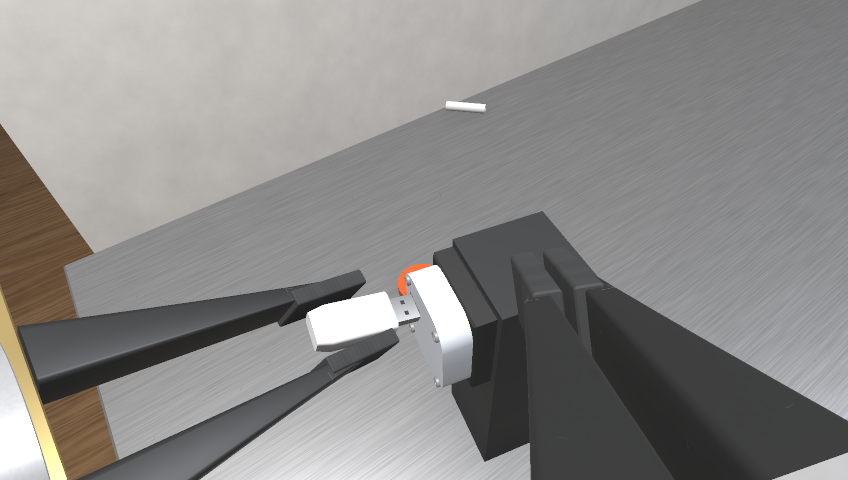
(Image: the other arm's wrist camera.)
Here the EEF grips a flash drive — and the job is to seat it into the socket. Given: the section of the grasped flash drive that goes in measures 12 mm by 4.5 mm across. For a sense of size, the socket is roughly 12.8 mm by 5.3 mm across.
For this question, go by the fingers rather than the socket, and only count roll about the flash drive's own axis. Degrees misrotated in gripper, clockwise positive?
-9°
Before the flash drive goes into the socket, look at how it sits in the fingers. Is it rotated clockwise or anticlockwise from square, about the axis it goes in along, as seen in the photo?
It's rotated anticlockwise from square.
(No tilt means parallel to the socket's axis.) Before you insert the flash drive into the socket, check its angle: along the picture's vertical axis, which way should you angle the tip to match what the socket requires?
Up
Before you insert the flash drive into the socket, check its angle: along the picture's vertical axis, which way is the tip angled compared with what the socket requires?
Down
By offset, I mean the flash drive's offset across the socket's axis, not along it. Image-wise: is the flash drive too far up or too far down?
Too far down
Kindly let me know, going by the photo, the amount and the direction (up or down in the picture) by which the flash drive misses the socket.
Down, 1.1 mm
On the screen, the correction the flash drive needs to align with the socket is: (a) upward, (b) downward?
(a) upward
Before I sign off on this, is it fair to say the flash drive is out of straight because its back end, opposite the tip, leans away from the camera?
No
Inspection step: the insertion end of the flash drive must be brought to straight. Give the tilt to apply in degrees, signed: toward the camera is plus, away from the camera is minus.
13°
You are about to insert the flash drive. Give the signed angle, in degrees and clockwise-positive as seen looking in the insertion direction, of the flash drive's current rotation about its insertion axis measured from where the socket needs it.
+14°
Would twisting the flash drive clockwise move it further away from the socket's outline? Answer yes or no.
Yes
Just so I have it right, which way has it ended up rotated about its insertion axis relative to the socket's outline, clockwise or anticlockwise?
Clockwise
